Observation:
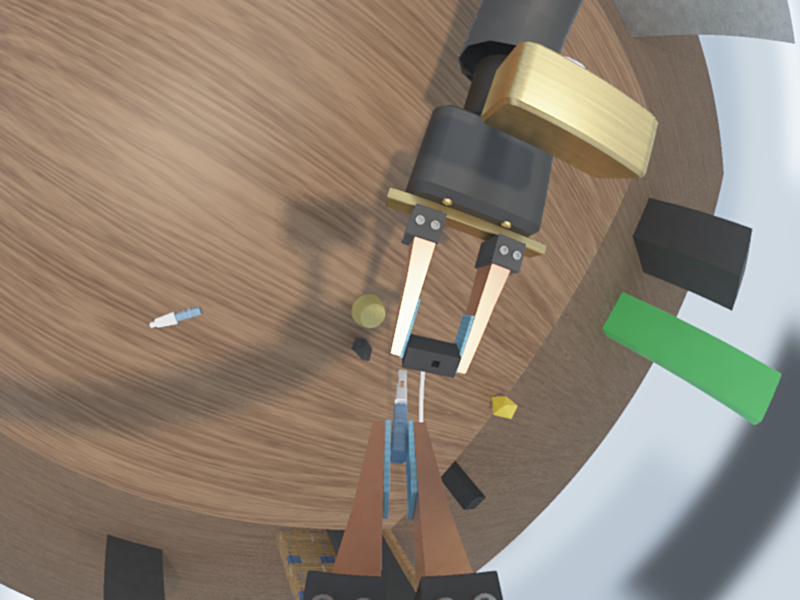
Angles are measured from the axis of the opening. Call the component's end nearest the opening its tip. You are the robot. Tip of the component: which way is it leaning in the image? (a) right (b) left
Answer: a

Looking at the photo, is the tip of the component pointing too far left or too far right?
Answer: It's pointing too far right.

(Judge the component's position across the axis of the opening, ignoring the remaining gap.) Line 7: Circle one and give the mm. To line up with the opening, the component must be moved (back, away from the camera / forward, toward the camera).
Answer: Back, away from the camera, 2.6 mm

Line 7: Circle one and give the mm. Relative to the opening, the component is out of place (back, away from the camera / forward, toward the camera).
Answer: Forward, toward the camera, 2.6 mm

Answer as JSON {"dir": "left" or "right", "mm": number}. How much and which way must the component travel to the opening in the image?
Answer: {"dir": "right", "mm": 16.6}
